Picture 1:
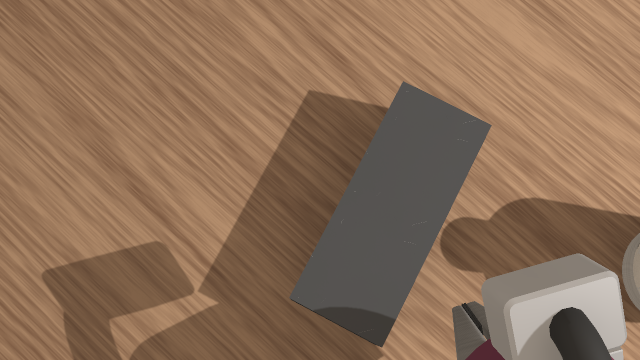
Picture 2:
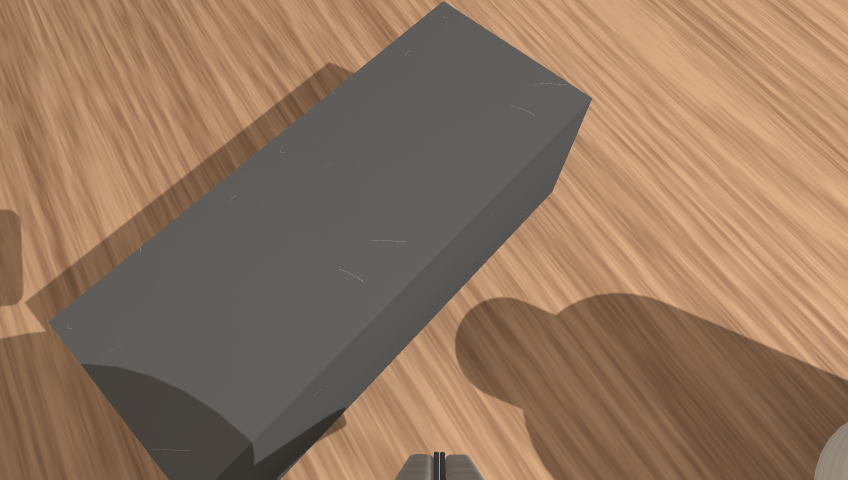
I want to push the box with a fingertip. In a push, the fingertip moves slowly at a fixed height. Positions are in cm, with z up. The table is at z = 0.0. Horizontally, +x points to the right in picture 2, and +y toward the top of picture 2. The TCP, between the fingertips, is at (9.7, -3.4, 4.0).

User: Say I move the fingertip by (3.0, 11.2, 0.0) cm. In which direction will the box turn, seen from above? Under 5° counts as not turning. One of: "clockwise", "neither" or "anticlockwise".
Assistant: anticlockwise

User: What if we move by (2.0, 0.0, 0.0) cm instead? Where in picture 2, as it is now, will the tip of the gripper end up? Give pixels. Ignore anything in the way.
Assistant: (529, 465)

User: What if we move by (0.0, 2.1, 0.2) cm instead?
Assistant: (438, 369)
